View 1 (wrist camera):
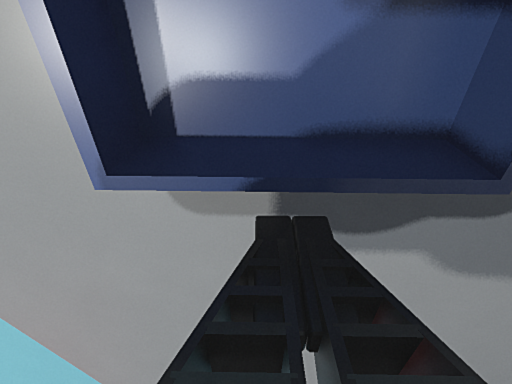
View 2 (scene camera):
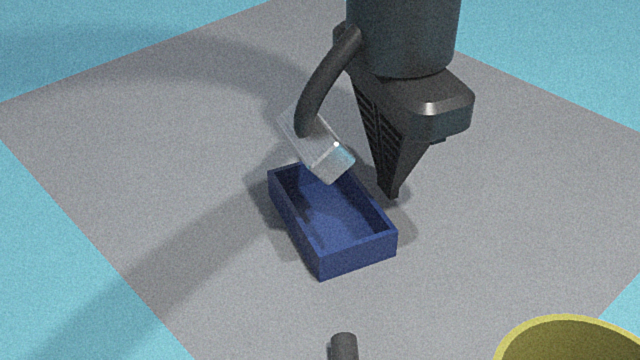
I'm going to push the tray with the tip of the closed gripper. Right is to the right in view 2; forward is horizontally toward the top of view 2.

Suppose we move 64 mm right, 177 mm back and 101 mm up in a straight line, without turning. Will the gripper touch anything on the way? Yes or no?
No
